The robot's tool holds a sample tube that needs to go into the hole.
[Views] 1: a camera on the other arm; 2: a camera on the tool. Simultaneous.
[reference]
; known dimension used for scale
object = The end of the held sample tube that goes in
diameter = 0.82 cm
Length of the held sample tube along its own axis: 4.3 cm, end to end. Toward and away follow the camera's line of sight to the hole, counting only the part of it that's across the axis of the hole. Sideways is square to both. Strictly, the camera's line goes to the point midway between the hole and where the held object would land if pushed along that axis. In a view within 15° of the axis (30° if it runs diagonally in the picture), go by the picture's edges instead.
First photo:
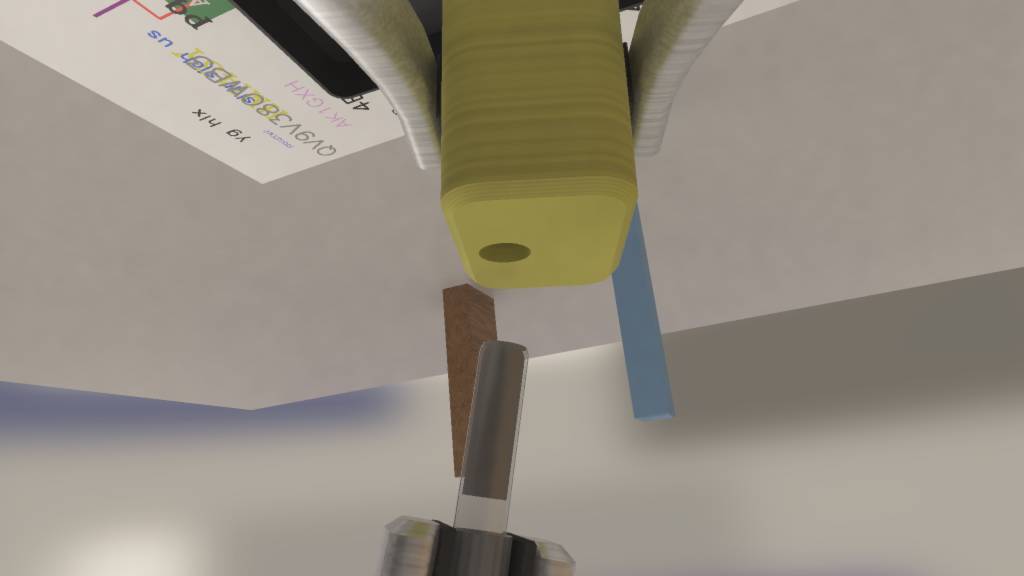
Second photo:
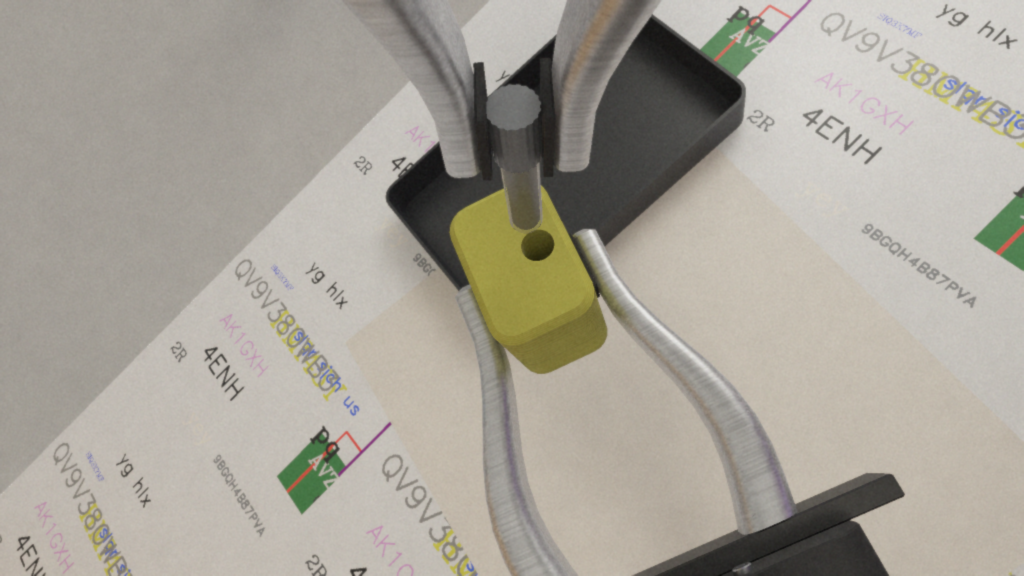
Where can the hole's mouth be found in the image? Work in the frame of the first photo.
[504, 253]
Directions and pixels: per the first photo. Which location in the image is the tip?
[505, 346]
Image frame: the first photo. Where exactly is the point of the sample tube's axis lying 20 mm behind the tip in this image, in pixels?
[488, 470]
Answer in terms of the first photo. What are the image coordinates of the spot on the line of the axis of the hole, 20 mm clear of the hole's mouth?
[507, 365]
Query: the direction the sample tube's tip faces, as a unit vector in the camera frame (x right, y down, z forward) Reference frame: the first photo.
[0.13, -0.94, 0.31]
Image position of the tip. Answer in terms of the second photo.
[526, 220]
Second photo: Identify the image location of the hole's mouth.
[537, 245]
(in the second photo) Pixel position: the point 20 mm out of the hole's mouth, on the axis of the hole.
[522, 214]
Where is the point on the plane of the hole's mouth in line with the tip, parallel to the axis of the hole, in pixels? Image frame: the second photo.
[538, 245]
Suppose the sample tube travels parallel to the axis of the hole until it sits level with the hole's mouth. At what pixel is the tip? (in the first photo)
[503, 252]
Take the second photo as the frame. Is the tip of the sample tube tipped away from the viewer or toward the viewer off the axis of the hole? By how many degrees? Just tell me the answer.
0°
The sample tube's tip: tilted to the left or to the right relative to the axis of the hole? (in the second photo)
Left
